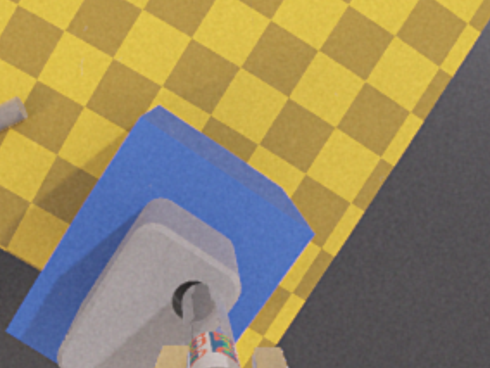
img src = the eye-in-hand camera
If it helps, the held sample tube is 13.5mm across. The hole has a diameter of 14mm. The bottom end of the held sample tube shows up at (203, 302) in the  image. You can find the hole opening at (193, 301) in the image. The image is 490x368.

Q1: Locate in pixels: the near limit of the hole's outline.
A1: (193, 280)
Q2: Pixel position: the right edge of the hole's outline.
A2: (214, 301)
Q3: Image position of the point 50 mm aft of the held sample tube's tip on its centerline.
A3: (211, 357)
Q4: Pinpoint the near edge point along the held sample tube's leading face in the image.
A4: (203, 284)
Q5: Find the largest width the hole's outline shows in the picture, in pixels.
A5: 43 px
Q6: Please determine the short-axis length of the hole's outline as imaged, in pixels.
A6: 41 px
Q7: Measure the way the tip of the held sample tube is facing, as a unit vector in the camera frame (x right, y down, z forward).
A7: [-0.08, -0.32, 0.94]
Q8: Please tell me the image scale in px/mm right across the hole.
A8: 3.1
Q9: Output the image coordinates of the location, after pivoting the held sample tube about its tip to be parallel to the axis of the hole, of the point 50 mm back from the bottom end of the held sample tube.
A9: (203, 358)
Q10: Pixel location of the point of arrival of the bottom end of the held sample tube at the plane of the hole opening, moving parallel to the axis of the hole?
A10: (202, 299)
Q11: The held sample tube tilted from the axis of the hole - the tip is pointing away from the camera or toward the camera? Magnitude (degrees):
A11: 0°
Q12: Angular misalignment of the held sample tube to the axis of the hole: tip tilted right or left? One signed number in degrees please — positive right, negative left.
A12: -2
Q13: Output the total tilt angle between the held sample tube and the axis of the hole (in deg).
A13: 2°
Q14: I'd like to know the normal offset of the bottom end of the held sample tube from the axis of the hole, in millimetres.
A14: 3.2 mm
